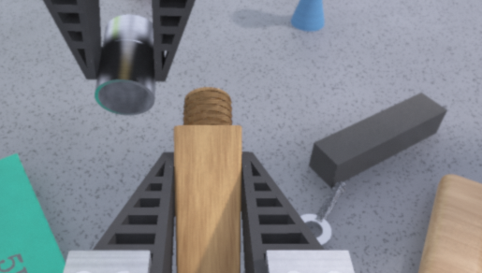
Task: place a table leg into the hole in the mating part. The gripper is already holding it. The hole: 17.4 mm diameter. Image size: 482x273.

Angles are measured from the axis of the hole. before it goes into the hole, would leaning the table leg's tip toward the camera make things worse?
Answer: yes

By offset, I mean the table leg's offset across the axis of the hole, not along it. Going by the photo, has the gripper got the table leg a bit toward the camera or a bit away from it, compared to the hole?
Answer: A bit toward the camera, 4.0 mm.

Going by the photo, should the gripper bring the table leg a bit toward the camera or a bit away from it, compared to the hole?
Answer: A bit away from the camera, 4.0 mm.

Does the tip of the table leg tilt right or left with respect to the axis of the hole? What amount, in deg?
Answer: 0°

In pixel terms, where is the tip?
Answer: [207, 99]

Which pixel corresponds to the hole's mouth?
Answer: [124, 98]

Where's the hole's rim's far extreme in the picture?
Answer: [125, 113]

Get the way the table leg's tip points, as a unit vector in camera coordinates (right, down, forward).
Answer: [0.00, -0.85, 0.53]

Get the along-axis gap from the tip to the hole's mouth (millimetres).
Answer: 1.5

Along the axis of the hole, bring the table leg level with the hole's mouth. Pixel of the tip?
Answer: [207, 96]

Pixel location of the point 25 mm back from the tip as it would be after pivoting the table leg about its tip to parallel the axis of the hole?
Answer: [207, 167]
